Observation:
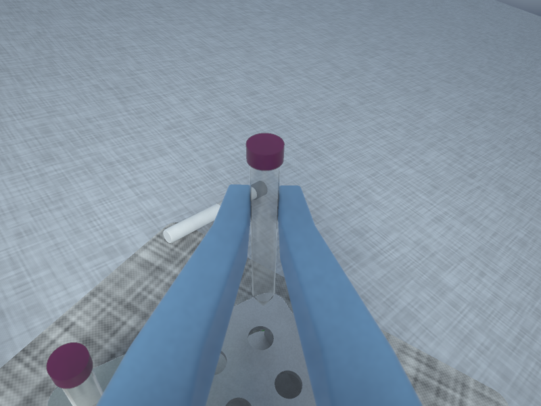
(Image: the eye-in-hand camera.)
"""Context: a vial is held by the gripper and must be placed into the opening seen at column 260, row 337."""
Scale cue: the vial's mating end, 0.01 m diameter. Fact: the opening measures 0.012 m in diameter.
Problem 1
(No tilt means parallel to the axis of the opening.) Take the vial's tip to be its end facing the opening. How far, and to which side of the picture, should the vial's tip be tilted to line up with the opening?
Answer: 5° to the left

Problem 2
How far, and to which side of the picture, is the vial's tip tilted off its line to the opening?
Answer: 5° to the right

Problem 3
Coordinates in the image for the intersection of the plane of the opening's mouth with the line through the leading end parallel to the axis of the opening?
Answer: (261, 318)

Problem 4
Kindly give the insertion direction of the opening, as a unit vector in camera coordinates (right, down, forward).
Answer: [-0.10, 0.72, 0.69]

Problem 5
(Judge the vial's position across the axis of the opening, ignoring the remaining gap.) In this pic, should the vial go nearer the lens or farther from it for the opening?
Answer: Nearer

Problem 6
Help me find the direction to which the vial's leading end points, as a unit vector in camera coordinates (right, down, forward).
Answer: [-0.02, 0.73, 0.68]

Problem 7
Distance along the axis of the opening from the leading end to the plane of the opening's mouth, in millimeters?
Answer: 13.3 mm

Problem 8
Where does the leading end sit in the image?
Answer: (263, 303)

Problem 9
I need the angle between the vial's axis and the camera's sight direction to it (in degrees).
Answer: 33°
